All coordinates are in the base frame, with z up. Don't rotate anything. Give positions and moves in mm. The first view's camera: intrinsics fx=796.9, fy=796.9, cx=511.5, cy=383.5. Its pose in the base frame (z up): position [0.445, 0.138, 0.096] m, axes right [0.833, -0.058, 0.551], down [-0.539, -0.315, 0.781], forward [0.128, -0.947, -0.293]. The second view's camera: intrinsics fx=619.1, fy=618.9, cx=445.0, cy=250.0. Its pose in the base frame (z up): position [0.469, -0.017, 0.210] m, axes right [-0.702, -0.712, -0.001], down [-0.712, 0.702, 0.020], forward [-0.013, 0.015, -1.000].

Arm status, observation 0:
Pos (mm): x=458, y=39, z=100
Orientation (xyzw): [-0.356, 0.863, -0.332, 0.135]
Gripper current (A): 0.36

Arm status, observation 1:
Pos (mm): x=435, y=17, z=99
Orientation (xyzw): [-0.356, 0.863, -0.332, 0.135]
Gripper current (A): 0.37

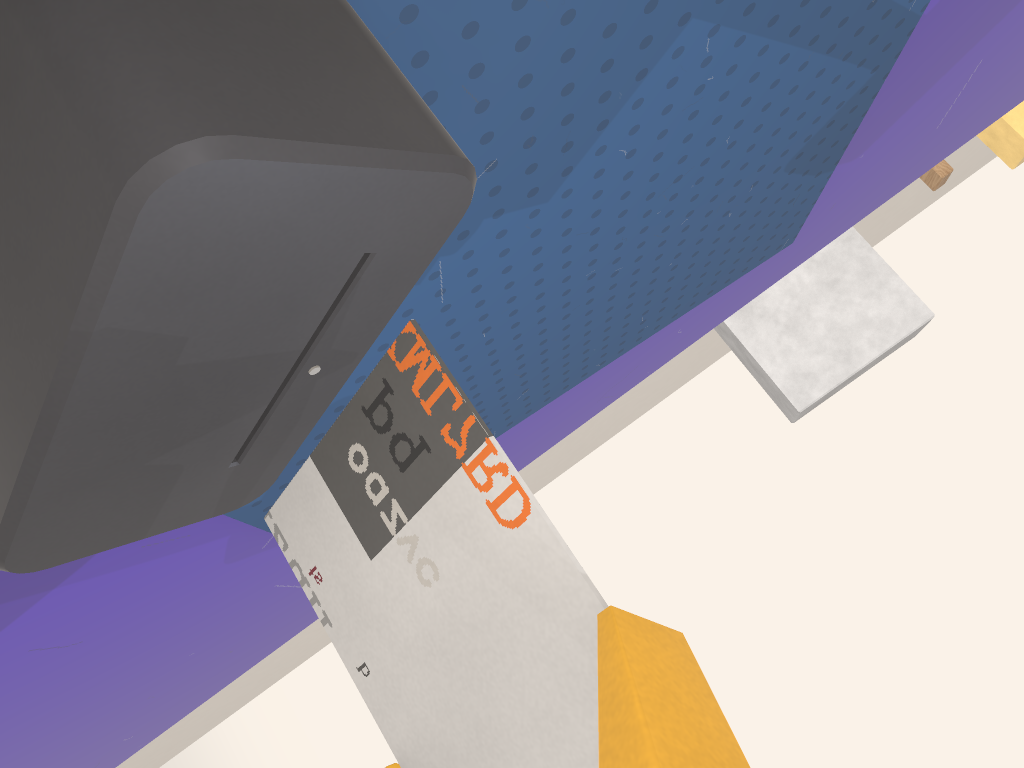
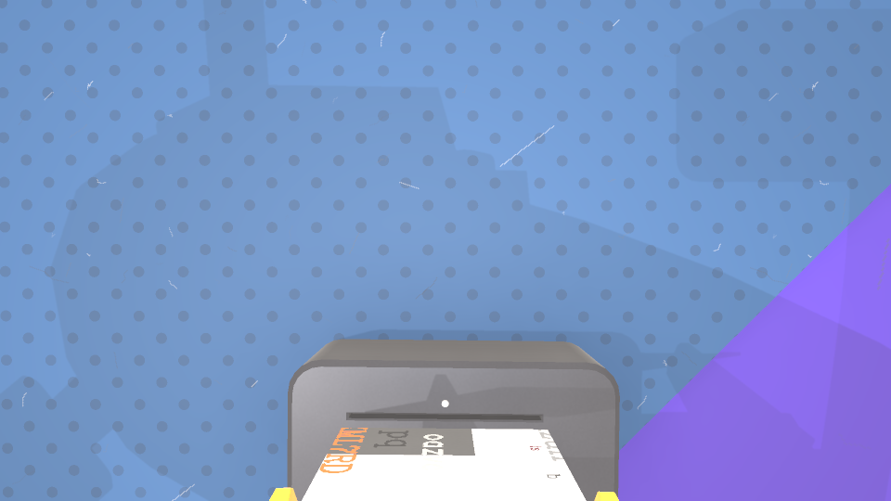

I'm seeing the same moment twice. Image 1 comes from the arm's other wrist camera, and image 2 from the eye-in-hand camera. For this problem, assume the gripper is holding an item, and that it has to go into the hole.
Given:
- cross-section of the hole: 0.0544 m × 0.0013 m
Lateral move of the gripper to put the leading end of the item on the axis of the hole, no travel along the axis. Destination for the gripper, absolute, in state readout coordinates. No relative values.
x=435, y=17, z=99
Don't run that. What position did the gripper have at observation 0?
x=458, y=39, z=100
